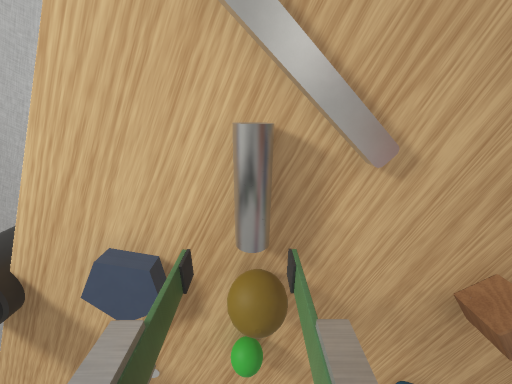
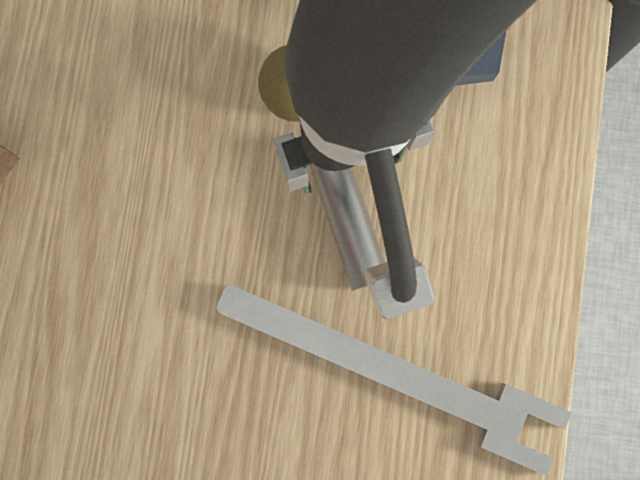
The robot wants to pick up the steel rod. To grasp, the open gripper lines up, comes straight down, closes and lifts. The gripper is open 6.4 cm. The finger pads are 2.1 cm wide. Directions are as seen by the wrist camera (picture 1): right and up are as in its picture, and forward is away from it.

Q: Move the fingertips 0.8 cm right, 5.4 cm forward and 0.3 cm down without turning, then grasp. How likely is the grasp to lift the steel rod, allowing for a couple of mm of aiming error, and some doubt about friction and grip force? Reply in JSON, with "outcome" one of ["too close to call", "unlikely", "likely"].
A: {"outcome": "unlikely"}
